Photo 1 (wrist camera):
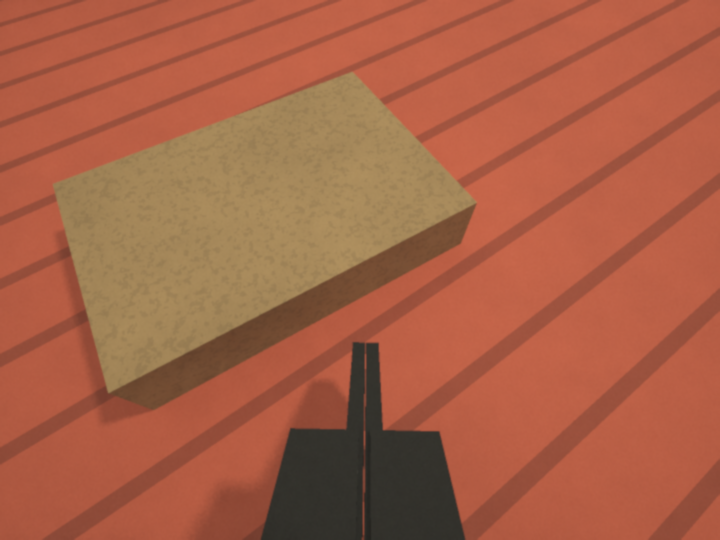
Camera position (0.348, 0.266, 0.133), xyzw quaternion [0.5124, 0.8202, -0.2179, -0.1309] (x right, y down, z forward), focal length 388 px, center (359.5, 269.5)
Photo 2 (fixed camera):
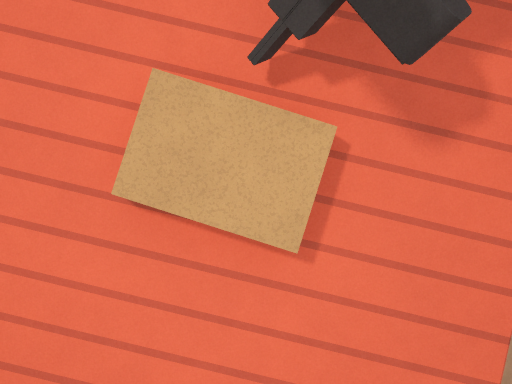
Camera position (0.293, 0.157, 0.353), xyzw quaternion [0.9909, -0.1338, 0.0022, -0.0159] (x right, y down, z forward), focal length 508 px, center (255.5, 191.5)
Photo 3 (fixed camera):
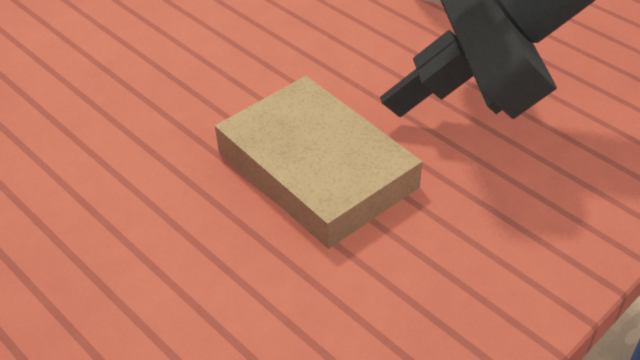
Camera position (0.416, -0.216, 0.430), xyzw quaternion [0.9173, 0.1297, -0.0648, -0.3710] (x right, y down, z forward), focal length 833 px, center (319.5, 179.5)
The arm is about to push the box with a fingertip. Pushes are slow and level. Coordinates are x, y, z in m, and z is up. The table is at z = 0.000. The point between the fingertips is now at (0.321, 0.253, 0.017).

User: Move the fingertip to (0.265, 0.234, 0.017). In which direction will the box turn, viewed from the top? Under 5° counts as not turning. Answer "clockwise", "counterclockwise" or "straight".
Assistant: counterclockwise

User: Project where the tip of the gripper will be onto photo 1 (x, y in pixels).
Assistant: (385, 216)

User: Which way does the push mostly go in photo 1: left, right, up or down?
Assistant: up

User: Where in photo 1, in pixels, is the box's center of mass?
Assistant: (268, 215)

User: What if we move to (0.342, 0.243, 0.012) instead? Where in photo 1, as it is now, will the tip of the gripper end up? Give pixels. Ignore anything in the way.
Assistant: (300, 430)

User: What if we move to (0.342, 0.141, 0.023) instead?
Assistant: (24, 277)

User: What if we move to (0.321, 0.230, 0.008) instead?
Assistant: (302, 350)
